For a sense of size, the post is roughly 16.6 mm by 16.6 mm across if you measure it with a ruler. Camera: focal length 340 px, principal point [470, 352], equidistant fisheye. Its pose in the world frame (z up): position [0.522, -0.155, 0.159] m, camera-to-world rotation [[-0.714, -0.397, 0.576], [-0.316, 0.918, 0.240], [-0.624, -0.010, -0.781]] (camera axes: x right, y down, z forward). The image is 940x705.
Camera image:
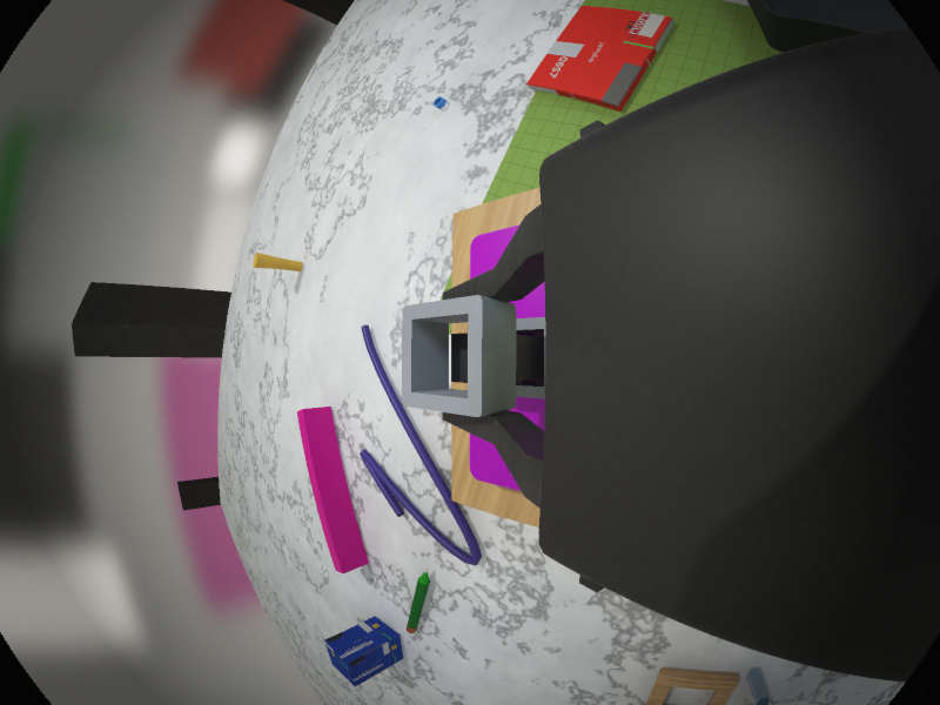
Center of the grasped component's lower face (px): [474, 356]
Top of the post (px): [469, 358]
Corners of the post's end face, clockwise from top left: [451, 333], [490, 331], [490, 384], [450, 381]
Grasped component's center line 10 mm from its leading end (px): [453, 356]
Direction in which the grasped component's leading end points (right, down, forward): [0.63, 0.01, 0.78]
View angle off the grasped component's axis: 38 degrees
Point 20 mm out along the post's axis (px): [425, 358]

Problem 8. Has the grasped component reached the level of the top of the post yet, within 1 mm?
Yes
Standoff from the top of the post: 0.3 mm
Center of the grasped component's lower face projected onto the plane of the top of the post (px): [475, 356]
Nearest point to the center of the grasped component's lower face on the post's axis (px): [469, 358]

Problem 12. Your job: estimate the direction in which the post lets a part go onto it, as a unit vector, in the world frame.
[0.00, 0.00, -1.00]

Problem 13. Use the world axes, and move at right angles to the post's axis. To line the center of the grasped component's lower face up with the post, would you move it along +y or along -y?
+y

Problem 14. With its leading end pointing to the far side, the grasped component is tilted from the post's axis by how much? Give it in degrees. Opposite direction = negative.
0

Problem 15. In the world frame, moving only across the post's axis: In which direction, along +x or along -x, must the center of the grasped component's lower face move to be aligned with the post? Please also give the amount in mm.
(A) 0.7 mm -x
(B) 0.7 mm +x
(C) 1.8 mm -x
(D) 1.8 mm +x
D

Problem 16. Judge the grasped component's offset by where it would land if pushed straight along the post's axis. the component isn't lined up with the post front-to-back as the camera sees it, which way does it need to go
back, away from the camera

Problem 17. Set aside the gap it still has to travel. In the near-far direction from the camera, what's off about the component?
It's too near the camera.

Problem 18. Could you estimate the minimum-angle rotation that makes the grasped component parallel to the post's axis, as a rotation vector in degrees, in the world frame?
[0, 0, 0]

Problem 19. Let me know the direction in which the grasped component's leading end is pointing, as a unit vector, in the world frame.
[-0.01, 0.00, -1.00]
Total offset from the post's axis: 2.2 mm
